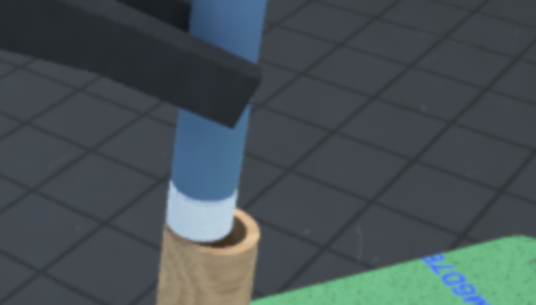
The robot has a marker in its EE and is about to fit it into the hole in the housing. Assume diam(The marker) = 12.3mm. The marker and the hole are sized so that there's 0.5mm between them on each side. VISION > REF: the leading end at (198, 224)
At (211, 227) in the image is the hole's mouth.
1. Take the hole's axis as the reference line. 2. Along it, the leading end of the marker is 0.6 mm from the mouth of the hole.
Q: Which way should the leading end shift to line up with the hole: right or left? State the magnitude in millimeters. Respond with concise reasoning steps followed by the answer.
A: Leading end at (198, 224), hole at (211, 227)
Gap along the axis ≈ 0.6 mm
Pushed straight in, it lands at (198, 227)
Its miss has a component of 13.8 px left
Scale that way ≈ 5.39 px/mm
Offset = 13.8 / 5.39 = 2.6 mm
Answer: 2.6 mm right
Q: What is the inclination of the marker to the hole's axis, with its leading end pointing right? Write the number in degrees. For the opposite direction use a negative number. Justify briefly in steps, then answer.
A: Leading end at (198, 224)
30 mm back along its center line: (217, 87)
If it were straight, that would be at (215, 80)
The difference has a component of 2.9 px right
At about 5.72 px/mm, that's 2.9 / 5.72 = 0.5 mm
Its tail end leans asin(0.5 / 30) = 1° that way, so its leading end points left
Answer: -1
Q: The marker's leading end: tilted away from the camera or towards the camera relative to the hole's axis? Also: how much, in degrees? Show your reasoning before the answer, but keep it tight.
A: Leading end at (198, 224)
30 mm back along its center line: (217, 87)
If it were straight, that would be at (215, 80)
The difference has a component of 6.4 px towards the camera
At about 2.5 px/mm, that's 6.4 / 2.5 = 2.6 mm
Its tail end leans asin(2.6 / 30) = 5° that way, so its leading end points away from the camera
Answer: 5° away
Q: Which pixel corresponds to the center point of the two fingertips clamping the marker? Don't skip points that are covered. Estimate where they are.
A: (245, 73)
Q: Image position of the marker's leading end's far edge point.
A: (200, 207)
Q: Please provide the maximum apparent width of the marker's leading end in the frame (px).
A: 55
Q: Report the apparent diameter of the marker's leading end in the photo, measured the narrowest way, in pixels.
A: 34
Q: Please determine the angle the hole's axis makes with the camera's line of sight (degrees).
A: 57
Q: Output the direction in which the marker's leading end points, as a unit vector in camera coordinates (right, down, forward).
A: [-0.07, 0.88, 0.47]
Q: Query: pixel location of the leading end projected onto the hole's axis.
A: (212, 224)
